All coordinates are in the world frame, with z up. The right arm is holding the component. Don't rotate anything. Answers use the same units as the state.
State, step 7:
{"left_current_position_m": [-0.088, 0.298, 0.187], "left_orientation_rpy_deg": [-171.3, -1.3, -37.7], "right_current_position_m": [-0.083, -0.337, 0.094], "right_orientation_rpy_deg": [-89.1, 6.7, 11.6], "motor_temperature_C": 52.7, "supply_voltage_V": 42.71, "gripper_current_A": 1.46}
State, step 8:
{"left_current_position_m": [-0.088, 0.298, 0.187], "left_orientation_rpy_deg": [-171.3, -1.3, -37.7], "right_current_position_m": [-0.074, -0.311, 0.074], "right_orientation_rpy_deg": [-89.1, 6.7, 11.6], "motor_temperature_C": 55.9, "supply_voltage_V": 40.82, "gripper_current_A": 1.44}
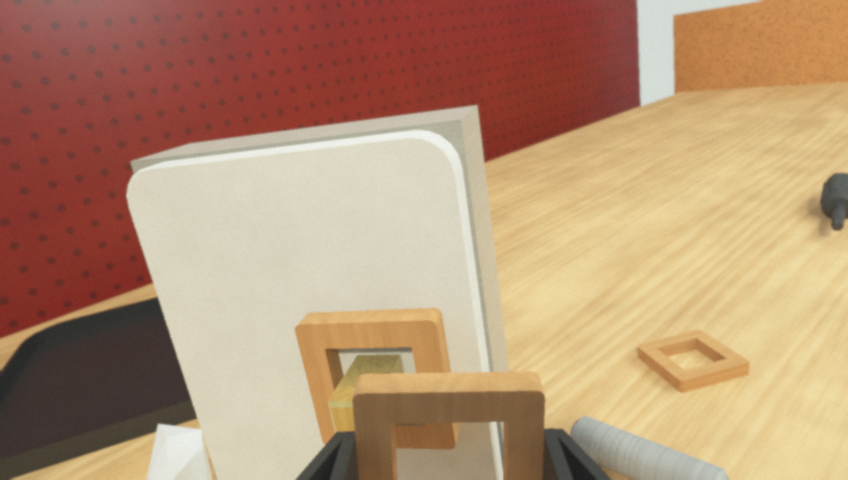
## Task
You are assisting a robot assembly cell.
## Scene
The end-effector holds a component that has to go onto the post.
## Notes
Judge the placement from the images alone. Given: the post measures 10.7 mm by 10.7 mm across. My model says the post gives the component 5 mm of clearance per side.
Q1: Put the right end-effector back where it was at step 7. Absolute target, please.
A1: [-0.083, -0.337, 0.094]
